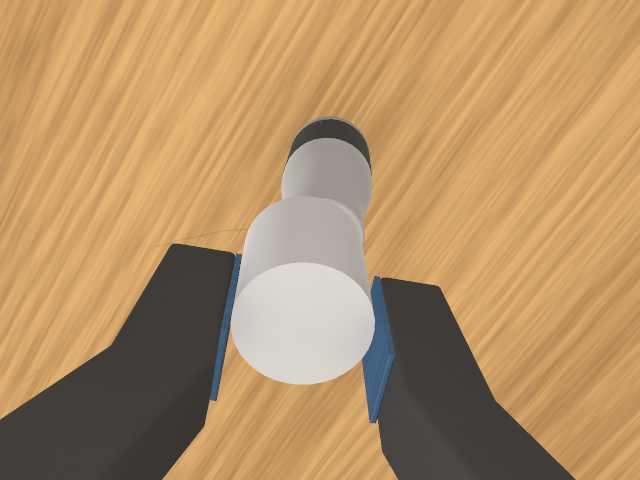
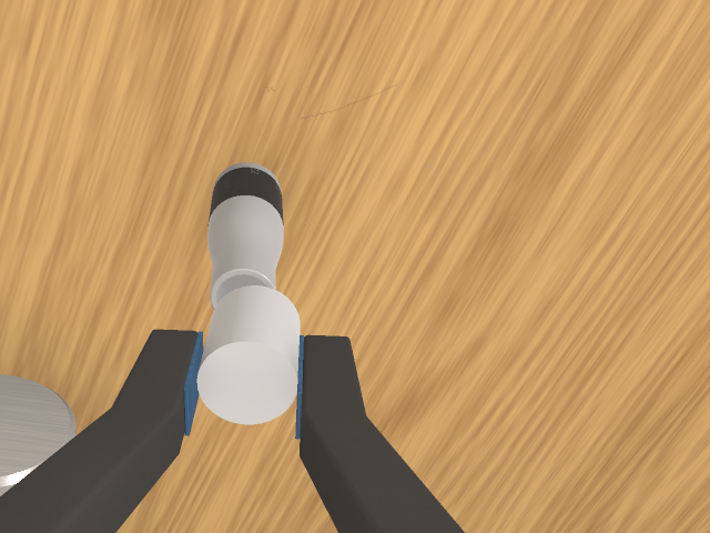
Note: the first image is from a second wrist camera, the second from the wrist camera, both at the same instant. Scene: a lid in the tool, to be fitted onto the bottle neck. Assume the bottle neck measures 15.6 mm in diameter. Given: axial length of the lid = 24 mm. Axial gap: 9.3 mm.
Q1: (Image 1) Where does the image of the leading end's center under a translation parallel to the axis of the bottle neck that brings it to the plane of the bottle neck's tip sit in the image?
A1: (306, 230)
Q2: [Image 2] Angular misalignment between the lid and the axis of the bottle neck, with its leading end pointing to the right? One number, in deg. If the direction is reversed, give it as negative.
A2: 4
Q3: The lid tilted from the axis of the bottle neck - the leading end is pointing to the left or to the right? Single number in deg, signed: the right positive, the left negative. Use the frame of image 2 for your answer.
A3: 4
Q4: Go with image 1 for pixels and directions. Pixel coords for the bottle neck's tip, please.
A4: (322, 239)
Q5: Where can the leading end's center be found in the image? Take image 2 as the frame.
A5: (256, 323)
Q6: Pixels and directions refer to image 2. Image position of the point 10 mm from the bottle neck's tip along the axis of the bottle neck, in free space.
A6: (242, 321)
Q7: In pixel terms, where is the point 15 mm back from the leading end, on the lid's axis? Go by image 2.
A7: (251, 360)
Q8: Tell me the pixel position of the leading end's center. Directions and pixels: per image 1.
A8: (303, 250)
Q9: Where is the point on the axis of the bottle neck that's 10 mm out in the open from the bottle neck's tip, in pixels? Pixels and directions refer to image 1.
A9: (320, 261)
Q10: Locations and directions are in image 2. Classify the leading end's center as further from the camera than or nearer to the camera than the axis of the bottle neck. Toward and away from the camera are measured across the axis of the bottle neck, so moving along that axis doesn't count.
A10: Further
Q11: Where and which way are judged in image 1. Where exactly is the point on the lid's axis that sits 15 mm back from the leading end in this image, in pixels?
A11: (303, 294)
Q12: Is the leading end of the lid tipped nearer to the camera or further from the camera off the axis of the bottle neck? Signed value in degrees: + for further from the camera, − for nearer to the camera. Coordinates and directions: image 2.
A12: 3
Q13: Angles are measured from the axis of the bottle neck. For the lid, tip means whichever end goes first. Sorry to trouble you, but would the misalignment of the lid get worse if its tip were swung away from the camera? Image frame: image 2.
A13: Yes
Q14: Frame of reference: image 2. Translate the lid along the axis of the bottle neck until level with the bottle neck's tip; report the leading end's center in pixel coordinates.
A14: (256, 302)
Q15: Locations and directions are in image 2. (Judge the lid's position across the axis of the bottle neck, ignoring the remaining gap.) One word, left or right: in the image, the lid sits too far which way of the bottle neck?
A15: right
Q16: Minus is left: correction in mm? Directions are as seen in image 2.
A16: -3.1 mm
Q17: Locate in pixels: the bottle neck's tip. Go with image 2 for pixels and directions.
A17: (243, 297)
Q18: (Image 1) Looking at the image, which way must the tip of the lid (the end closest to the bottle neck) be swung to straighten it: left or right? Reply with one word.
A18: right
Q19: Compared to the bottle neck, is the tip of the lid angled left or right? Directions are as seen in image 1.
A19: Left.
